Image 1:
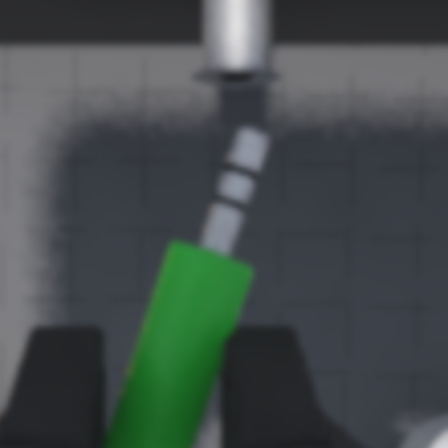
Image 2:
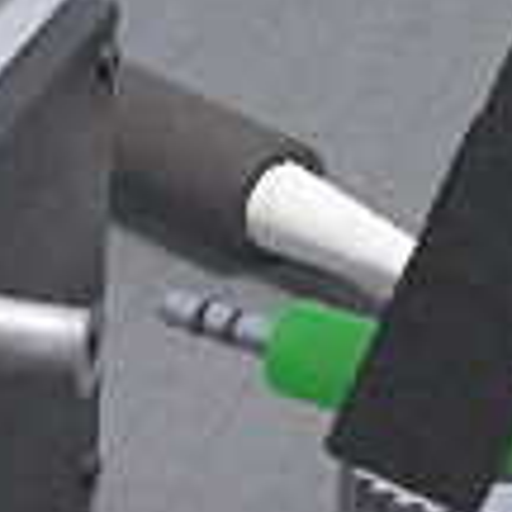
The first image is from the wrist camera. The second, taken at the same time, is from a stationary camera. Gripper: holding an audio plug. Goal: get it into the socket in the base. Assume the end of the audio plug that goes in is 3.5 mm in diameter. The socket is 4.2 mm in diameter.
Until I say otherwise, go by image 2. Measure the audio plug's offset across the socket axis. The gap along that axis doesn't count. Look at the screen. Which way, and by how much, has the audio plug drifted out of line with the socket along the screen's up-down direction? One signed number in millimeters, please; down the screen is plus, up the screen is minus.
-5 mm

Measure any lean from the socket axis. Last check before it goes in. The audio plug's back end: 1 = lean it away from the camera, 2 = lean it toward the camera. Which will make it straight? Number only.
1

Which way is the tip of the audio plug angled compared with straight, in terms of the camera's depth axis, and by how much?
Away from the camera, 17°

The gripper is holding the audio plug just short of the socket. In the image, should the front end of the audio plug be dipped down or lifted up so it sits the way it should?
down

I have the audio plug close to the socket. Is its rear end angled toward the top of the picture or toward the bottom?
Bottom

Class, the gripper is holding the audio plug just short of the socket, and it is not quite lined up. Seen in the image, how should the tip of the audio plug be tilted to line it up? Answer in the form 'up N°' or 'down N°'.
down 8°
